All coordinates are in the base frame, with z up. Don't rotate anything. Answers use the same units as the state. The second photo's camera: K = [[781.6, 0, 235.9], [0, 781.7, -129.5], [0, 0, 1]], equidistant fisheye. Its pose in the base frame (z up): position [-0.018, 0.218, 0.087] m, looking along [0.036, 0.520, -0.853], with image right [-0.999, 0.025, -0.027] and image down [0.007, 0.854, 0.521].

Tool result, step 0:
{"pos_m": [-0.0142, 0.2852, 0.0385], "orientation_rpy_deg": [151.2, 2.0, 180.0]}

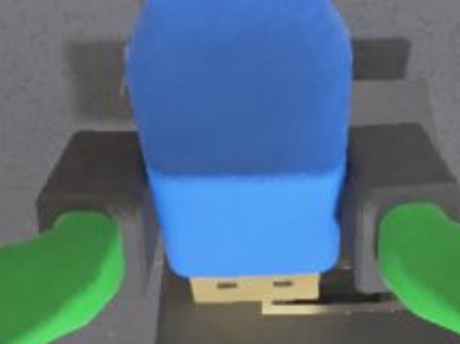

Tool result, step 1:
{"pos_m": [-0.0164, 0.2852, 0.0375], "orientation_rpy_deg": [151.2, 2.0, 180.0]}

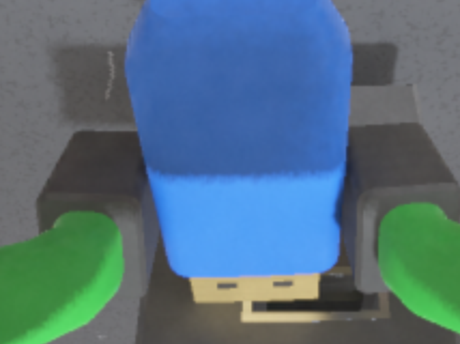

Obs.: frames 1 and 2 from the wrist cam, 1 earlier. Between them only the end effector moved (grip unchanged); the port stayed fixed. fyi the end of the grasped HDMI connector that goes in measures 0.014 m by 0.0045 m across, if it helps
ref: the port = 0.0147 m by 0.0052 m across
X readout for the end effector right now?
-0.0164 m
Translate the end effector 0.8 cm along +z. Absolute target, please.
[-0.0164, 0.2852, 0.0455]
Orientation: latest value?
[151.2, 2.0, 180.0]
